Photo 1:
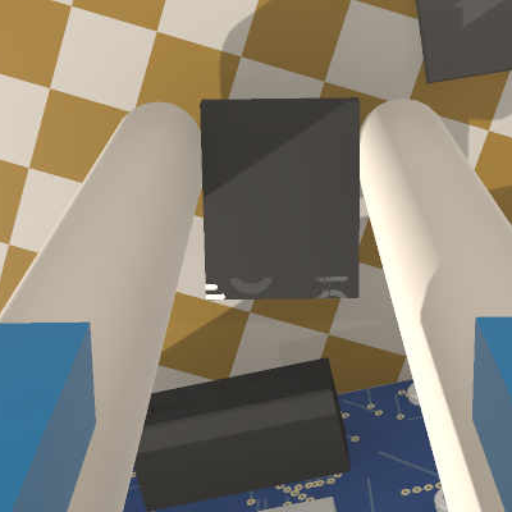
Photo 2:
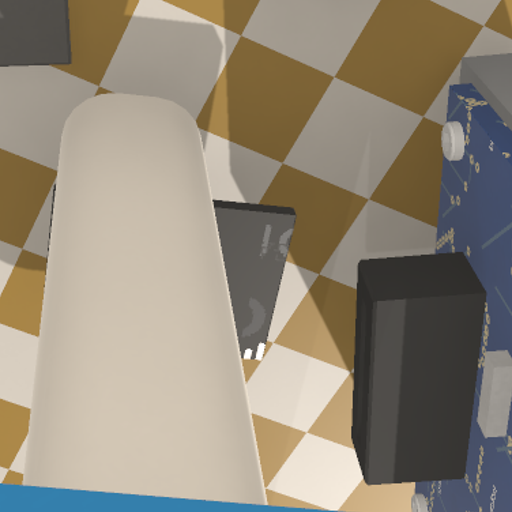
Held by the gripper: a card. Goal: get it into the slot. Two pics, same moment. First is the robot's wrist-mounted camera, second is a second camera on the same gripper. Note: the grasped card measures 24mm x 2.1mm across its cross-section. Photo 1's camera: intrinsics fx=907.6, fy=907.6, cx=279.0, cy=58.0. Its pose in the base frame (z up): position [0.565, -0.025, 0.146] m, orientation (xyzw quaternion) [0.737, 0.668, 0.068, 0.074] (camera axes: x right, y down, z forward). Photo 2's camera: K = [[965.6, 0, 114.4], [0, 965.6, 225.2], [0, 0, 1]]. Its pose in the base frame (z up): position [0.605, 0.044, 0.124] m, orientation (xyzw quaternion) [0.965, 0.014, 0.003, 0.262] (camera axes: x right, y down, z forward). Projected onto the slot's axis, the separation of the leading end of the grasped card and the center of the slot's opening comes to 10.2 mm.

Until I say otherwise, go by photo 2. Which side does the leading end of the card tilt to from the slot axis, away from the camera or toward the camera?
away
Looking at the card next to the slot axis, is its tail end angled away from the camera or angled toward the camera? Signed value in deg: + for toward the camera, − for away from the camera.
7
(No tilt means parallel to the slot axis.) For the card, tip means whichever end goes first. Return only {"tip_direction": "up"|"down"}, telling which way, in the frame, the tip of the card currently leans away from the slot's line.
{"tip_direction": "down"}
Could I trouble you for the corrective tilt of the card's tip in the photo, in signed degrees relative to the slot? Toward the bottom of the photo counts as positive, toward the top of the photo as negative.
-9°
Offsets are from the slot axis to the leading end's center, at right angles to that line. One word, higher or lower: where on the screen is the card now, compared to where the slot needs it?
higher
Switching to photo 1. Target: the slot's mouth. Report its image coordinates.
(228, 392)
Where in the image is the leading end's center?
(282, 296)
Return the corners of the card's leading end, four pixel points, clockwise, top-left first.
(206, 294), (357, 292), (358, 298), (205, 300)
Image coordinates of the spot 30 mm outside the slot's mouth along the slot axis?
(181, 211)
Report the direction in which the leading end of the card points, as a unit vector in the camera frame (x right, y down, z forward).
[0.01, 0.98, 0.20]
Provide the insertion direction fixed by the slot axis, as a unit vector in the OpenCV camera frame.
[0.22, 0.96, 0.19]
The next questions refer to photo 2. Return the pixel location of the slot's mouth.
(361, 376)
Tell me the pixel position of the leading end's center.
(277, 286)
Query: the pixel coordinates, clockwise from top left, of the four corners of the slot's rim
(362, 297), (366, 308), (360, 449), (356, 436)
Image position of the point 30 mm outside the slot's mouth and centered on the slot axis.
(141, 392)
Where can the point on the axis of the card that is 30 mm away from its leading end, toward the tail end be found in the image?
(61, 266)
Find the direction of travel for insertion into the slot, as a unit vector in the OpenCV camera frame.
[1.00, -0.08, -0.05]
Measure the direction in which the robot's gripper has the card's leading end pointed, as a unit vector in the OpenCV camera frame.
[0.99, 0.10, 0.06]
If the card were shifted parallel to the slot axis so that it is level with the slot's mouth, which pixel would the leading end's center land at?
(352, 281)
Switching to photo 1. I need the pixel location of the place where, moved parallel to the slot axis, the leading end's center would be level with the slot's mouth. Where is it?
(296, 353)
